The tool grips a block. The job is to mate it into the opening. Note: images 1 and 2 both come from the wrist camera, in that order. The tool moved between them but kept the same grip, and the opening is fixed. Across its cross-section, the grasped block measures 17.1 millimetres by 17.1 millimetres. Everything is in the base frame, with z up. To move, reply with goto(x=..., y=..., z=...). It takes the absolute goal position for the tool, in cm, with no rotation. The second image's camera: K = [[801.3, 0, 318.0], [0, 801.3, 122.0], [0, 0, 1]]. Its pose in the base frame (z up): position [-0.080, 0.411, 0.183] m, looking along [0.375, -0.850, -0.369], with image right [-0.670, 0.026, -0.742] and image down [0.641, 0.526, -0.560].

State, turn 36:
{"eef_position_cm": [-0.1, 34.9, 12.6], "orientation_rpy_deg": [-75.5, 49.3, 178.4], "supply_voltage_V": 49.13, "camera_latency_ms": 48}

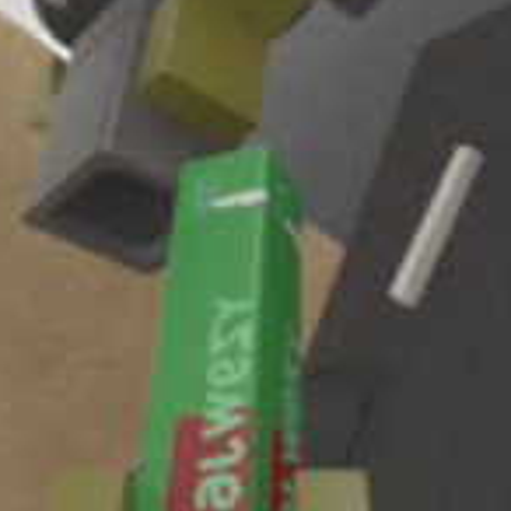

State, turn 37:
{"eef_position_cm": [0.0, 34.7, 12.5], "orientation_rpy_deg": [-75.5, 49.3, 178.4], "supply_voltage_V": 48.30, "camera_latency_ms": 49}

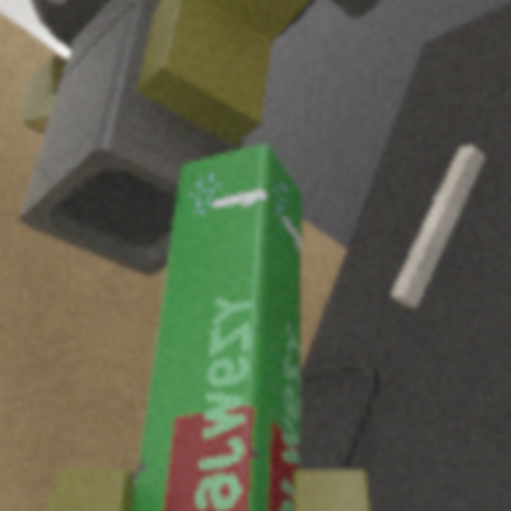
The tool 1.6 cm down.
goto(x=0.0, y=34.7, z=10.9)
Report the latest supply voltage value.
48.30 V
